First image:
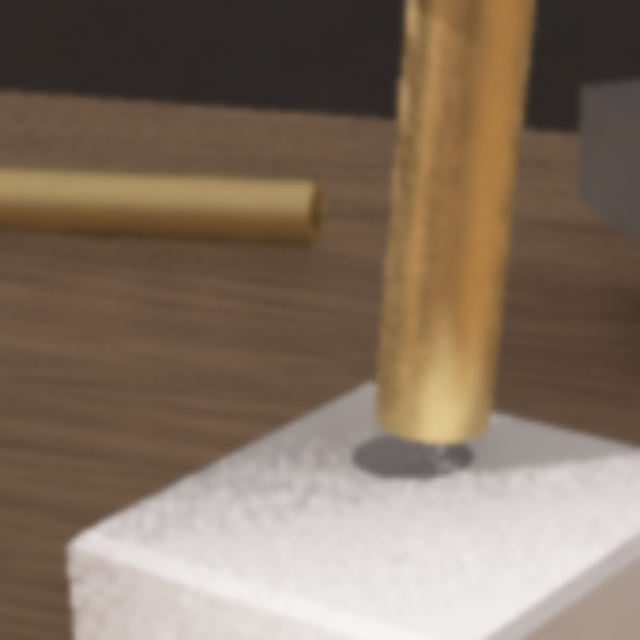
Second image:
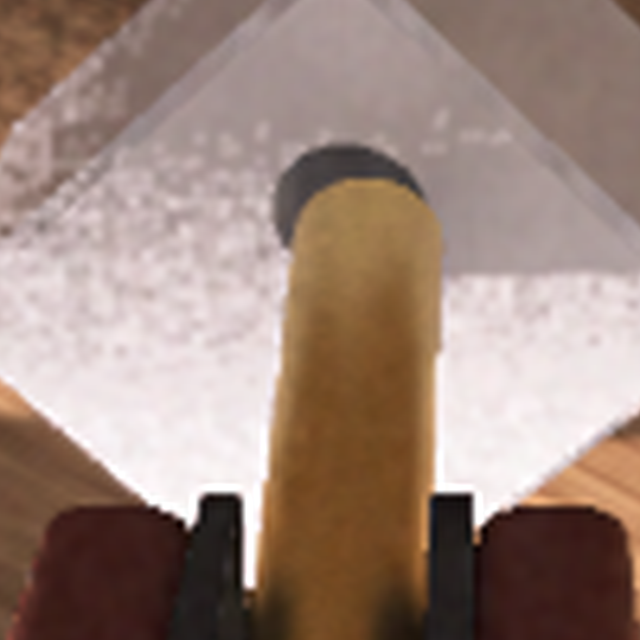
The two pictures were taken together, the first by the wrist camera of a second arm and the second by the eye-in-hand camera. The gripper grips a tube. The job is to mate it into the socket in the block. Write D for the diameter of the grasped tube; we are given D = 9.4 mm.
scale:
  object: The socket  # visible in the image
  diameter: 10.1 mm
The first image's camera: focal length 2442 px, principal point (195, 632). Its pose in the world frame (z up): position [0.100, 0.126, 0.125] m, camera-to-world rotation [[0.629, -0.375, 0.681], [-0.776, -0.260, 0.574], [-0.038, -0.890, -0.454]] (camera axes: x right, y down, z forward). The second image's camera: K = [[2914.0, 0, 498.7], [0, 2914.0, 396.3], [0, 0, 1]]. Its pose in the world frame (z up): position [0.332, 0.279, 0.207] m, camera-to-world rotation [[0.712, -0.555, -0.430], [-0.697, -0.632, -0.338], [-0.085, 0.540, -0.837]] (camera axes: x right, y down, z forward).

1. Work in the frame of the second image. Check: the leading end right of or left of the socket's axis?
right
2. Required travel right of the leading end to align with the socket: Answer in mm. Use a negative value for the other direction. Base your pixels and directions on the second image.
-1.6
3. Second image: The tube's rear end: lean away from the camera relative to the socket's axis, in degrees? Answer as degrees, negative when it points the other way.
-1
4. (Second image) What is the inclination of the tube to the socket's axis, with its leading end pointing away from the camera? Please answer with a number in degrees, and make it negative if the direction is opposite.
1
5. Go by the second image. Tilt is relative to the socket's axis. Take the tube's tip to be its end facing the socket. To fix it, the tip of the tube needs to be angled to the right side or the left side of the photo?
It needs to be angled to the right side.
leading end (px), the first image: (431, 420)
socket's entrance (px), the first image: (411, 456)
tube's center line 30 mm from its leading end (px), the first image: (466, 50)
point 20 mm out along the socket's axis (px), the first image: (412, 219)
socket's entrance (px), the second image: (349, 214)
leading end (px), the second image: (368, 244)
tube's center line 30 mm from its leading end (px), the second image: (347, 519)
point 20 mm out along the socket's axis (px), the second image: (305, 383)
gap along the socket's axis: 3.1 mm
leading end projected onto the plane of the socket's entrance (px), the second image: (374, 219)
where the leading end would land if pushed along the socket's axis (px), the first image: (431, 456)
